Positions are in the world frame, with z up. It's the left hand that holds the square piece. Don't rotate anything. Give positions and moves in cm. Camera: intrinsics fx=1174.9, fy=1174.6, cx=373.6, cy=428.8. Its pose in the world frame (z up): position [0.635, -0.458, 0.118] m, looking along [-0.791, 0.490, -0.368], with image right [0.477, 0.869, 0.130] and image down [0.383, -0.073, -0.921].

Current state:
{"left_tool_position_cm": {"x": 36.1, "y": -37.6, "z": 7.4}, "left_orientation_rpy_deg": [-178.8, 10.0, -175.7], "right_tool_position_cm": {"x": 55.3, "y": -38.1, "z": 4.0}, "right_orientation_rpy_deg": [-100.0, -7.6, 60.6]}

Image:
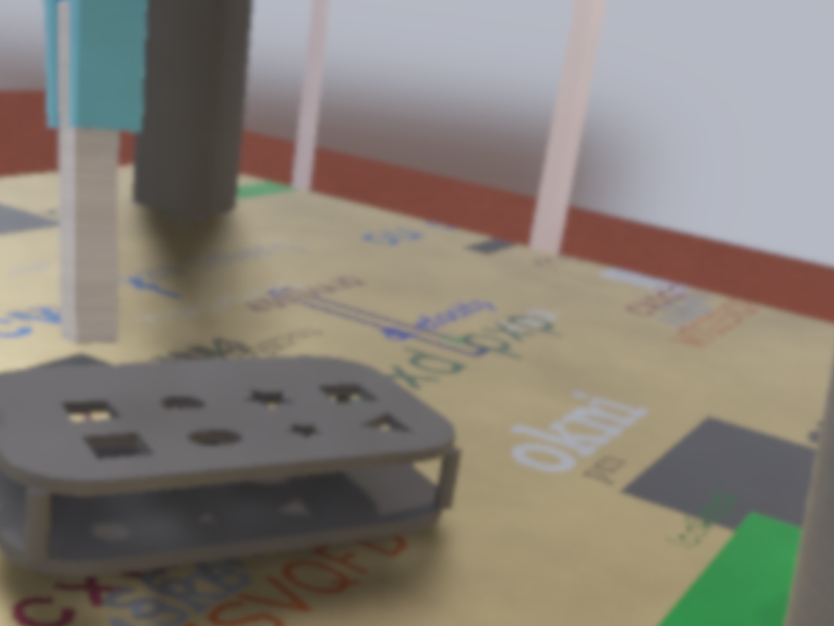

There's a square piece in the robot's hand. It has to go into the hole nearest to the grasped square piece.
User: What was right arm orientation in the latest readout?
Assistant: [-100.0, -7.6, 60.6]
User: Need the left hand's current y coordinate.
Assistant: -37.6 cm
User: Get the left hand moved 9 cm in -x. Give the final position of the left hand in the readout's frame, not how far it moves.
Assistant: {"x": 27.1, "y": -37.6, "z": 7.4}
